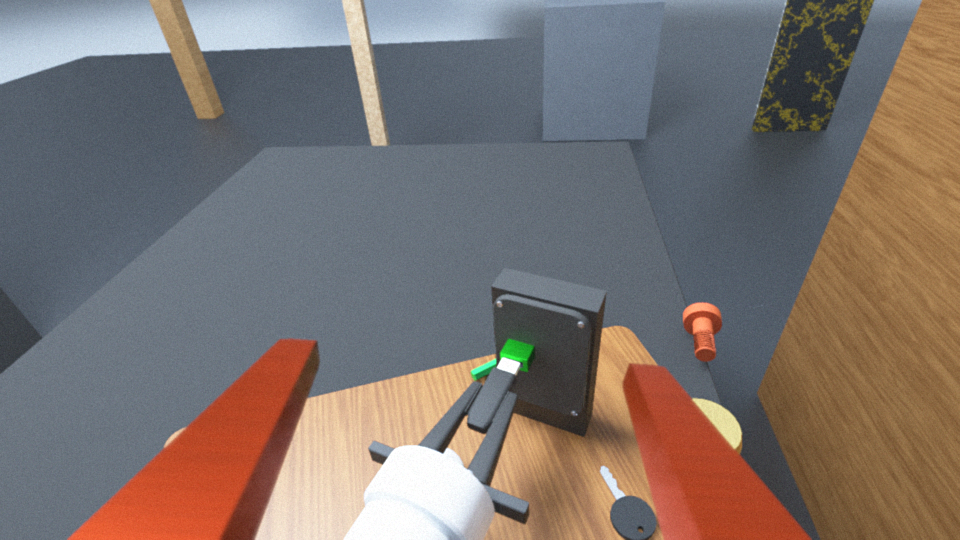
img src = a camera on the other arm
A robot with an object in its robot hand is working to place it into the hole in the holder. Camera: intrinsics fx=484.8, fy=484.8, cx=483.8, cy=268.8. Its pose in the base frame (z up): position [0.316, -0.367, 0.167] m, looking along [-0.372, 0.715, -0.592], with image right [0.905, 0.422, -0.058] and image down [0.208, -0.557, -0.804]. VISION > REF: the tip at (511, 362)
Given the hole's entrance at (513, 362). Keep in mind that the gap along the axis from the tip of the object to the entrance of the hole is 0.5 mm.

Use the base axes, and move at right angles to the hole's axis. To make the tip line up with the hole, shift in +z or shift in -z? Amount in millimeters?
0.0 mm

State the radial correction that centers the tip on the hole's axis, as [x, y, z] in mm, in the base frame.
[1.3, 0.0, 0.0]

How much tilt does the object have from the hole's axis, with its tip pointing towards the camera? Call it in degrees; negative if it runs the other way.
5

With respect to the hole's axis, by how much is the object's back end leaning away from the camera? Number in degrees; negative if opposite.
5

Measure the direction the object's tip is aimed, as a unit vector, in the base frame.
[0.03, 1.00, 0.09]

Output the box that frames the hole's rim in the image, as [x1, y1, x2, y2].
[504, 356, 523, 368]

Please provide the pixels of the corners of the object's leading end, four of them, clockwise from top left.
(502, 357), (519, 362), (520, 367), (503, 362)

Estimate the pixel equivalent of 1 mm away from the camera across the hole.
1.0

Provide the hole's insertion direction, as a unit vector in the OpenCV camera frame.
[0.42, -0.56, 0.71]

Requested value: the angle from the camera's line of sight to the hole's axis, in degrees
52

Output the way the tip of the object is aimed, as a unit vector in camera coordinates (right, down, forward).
[0.44, -0.62, 0.65]

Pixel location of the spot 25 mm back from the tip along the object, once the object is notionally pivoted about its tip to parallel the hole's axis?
(495, 391)

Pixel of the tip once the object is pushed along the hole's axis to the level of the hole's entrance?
(511, 361)

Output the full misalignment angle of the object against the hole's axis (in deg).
5
